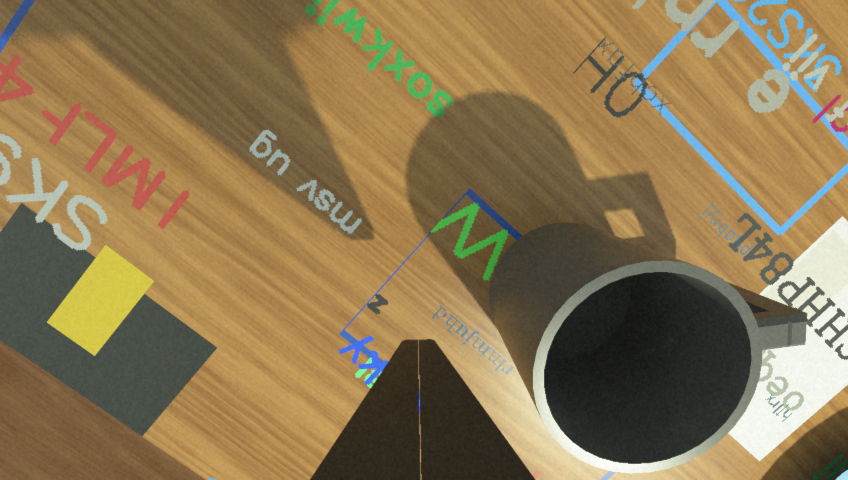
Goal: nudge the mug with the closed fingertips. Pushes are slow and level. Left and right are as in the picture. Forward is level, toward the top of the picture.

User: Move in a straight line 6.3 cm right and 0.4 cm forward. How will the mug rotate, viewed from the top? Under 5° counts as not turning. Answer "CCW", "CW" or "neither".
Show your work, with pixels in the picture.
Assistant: The push goes from (418, 343) to (580, 333).
In the picture, it goes mostly right.
The center of mass is at (602, 317). Projected to the push's height, it's at (620, 331).
The push's line passes through the center of mass.
Pushing right, through the center of mass, slides it with almost no turn.
Answer: neither

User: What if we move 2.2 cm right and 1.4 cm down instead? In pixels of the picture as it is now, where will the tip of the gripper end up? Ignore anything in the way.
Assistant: (469, 328)

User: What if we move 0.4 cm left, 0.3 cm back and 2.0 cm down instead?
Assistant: (407, 329)
